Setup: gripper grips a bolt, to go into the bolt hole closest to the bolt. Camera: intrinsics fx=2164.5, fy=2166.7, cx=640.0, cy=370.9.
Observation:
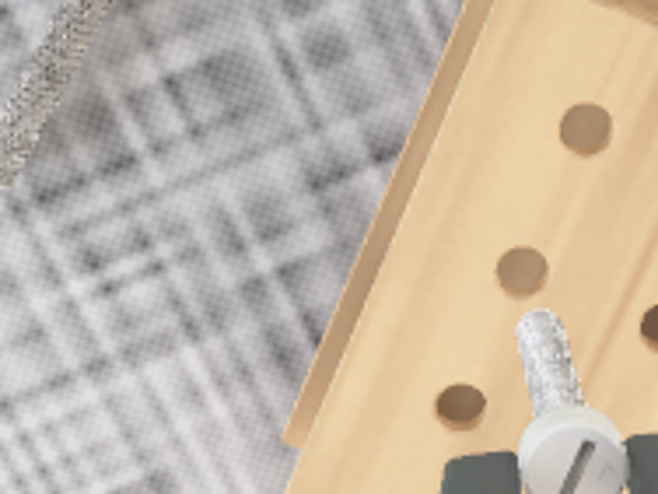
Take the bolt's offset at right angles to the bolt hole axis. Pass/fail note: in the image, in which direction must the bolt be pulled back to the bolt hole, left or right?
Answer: Left
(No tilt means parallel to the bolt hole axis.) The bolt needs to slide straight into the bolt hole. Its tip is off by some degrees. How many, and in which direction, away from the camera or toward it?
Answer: 2 degrees, away from the camera.
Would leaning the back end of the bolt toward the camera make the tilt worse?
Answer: Yes
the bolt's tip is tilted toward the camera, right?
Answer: no
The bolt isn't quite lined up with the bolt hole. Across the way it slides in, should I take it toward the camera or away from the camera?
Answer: toward
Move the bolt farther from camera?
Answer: No
